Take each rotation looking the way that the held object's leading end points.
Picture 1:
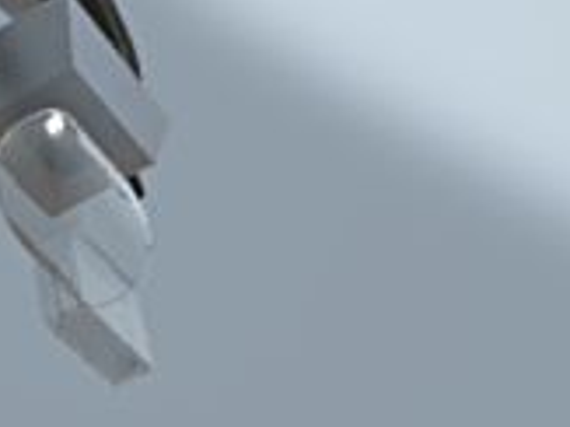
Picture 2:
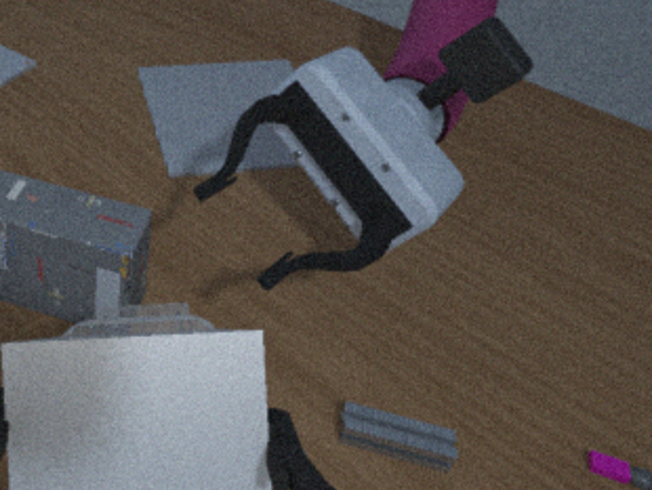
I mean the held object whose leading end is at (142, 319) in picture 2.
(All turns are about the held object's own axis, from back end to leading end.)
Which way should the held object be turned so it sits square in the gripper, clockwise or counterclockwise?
Clockwise

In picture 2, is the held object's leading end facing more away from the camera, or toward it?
Away

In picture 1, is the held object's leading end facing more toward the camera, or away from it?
Toward

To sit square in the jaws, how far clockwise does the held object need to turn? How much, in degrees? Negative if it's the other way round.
7.3
